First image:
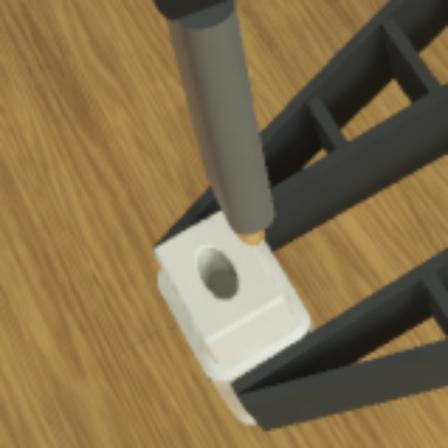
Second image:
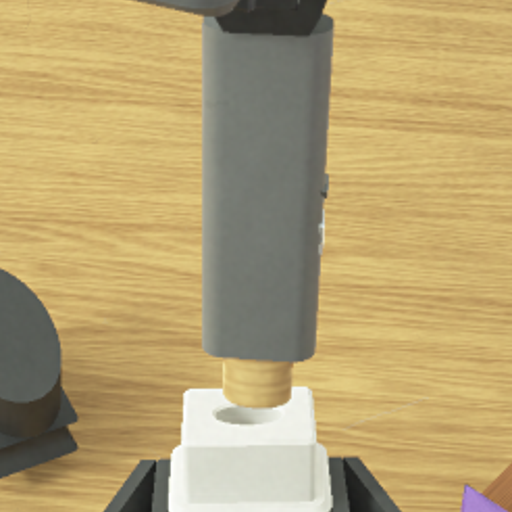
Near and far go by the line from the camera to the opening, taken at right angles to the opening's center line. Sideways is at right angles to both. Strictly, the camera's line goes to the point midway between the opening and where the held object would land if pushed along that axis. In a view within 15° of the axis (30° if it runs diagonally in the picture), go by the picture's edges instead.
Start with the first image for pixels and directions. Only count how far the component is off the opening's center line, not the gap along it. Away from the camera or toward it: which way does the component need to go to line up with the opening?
toward
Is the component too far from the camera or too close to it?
Too far from the camera, by 1 mm.
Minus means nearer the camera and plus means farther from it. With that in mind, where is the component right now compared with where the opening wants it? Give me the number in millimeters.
+1 mm
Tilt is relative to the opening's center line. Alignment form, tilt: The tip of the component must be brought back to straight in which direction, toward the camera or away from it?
The tip must be brought back 2° away from the camera.
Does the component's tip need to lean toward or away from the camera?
It needs to lean away from the camera.
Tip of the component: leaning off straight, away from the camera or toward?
Toward
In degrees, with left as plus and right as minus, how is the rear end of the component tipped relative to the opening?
-5°
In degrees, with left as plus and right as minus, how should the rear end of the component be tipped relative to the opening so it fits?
+5°
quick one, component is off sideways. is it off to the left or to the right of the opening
to the right
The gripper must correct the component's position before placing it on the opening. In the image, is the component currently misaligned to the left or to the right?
To the right
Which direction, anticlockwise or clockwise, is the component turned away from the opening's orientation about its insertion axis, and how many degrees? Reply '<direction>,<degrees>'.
clockwise,5
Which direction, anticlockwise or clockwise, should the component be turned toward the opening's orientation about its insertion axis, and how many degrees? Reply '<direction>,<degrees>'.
anticlockwise,5
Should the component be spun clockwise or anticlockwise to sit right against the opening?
anticlockwise
